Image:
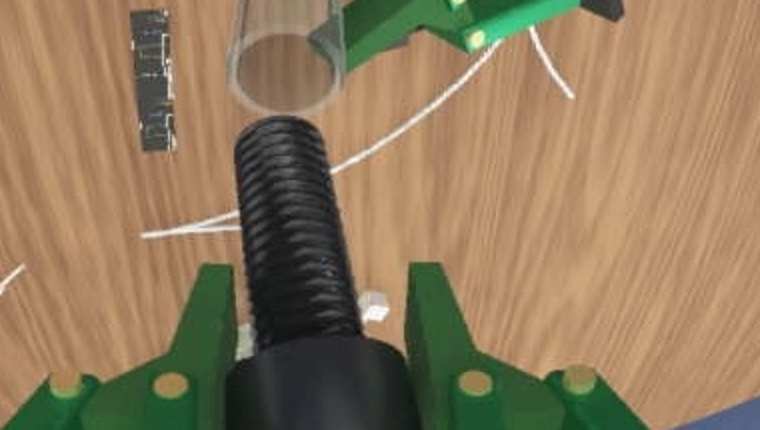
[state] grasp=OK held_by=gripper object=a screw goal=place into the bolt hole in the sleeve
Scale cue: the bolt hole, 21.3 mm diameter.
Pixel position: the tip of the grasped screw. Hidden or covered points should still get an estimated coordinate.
(278, 146)
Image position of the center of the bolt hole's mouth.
(285, 74)
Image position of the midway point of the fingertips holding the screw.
(321, 302)
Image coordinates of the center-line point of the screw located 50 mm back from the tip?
(311, 355)
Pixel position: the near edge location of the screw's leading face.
(280, 115)
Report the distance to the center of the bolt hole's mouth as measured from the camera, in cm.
15.5 cm
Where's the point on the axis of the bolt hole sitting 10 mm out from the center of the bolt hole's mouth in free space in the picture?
(284, 104)
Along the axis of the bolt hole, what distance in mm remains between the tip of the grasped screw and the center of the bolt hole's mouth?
10.8 mm
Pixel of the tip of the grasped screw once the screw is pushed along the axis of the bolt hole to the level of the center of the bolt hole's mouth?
(280, 113)
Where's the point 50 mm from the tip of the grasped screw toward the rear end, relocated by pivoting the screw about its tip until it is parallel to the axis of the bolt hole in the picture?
(270, 354)
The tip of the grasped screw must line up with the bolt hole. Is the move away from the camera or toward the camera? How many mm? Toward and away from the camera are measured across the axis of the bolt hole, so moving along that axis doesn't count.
toward, 11.2 mm
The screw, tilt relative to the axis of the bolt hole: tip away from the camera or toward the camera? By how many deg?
toward, 1°
